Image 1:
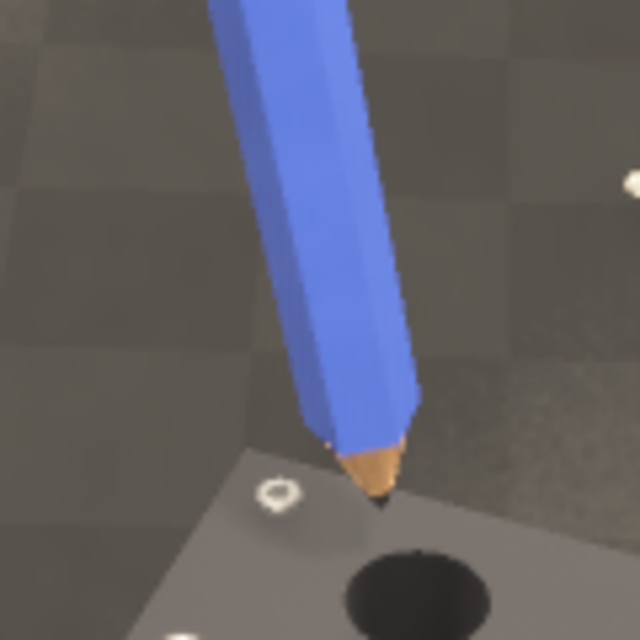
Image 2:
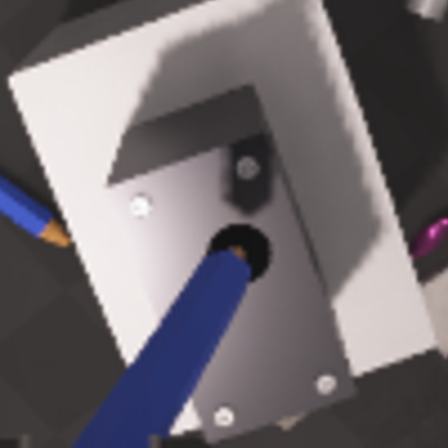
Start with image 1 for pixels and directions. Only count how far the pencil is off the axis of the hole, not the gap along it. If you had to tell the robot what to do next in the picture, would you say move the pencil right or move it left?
I'd say move it right.
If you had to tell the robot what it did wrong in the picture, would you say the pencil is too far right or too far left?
I'd say it's too far left.
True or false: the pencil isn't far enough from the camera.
False
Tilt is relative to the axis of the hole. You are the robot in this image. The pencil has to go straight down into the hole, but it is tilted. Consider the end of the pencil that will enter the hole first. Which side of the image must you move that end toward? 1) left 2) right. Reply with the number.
1
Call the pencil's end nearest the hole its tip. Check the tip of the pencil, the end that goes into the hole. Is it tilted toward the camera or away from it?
Away from it
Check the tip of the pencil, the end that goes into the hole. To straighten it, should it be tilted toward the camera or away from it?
Toward the camera
